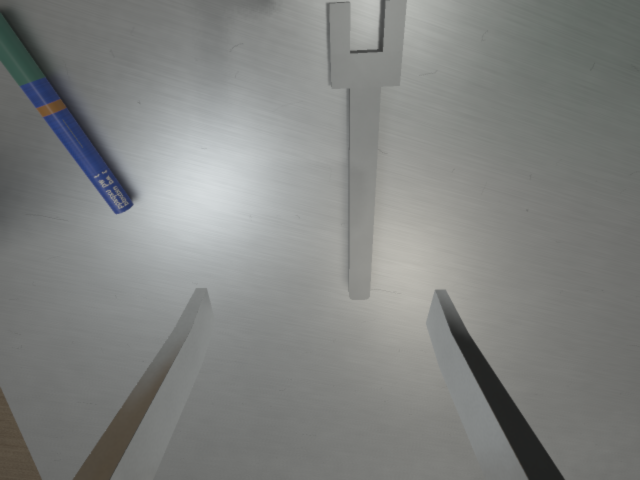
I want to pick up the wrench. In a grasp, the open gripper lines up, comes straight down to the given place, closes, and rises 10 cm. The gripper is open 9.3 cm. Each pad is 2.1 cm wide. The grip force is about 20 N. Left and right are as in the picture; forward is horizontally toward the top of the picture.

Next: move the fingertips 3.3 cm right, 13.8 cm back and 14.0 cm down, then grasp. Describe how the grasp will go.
It swings in the fingers, since they grip too far from its center of mass.

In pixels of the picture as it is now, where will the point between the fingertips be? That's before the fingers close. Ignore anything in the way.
[354, 298]
